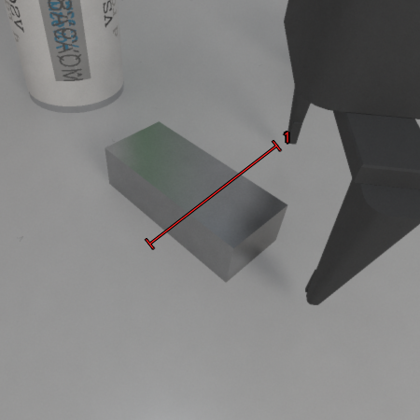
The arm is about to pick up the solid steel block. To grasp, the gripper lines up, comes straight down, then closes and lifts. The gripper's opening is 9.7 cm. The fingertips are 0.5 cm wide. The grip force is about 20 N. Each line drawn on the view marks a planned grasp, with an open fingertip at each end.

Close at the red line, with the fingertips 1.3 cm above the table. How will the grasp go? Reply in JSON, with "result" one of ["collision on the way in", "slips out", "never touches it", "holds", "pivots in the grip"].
{"result": "holds"}
